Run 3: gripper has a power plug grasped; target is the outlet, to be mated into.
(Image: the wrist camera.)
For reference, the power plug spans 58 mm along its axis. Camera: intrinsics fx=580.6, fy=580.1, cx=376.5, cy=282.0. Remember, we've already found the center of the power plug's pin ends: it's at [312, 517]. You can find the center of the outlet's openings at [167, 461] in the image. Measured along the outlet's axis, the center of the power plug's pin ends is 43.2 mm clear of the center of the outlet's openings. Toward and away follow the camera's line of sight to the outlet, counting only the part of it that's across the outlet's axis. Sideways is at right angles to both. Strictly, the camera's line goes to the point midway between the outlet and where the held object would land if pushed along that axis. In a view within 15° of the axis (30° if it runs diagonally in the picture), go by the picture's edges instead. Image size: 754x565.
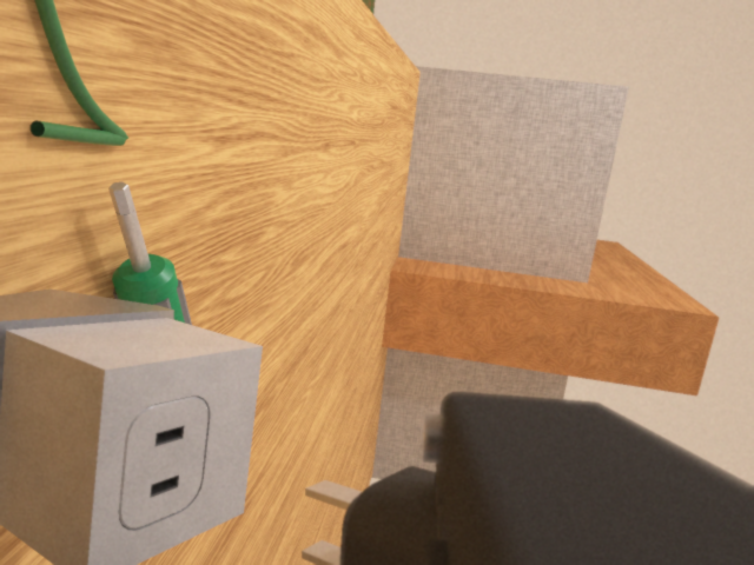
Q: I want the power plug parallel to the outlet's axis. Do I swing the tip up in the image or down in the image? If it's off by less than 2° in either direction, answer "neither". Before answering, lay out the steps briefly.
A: Tip at [312, 517]
20 mm back along its center line: [394, 548]
If it were straight, that would be at [395, 557]
The difference has a component of 7.6 px up in the image
At about 5.79 px/mm, that's 7.6 / 5.79 = 1.3 mm
Its tail end leans asin(1.3 / 20) = 4° that way, so its tip points down in the image
Final answer: up
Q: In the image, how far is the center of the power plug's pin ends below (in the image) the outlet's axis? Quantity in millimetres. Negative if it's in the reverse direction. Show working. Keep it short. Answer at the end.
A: Tip at [312, 517], outlet at [167, 461]
Gap along the axis ≈ 43.2 mm
Pushed straight in, it lands at [174, 452]
Its miss has a component of 11.1 px up in the image
Scale that way ≈ 4.48 px/mm
Offset = 11.1 / 4.48 = 2.5 mm
Final answer: -2.5
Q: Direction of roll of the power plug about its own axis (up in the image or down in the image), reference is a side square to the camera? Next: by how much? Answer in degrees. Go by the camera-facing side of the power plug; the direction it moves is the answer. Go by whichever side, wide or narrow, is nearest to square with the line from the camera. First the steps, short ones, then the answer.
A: Across its tip, its midline runs from [310, 552] to [314, 483]
Square to the camera, that would run from [299, 553] to [324, 483]
So it's rolled about 29° down in the image
Final answer: down, 29°
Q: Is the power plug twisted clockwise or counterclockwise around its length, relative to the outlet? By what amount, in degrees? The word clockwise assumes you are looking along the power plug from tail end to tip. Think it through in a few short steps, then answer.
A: Across its tip, its midline runs from [310, 552] to [314, 483]
Matched to the outlet, that would run from [310, 551] to [313, 483]
So it's rolled about 2° clockwise
Final answer: clockwise, 2°
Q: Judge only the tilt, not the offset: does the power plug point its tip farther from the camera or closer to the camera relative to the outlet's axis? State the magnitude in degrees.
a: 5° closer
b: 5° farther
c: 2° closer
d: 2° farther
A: b
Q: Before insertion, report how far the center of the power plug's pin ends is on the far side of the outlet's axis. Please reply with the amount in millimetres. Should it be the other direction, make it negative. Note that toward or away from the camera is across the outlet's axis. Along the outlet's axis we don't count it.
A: 0.5
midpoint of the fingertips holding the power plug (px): [464, 557]
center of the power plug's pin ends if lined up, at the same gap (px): [305, 529]
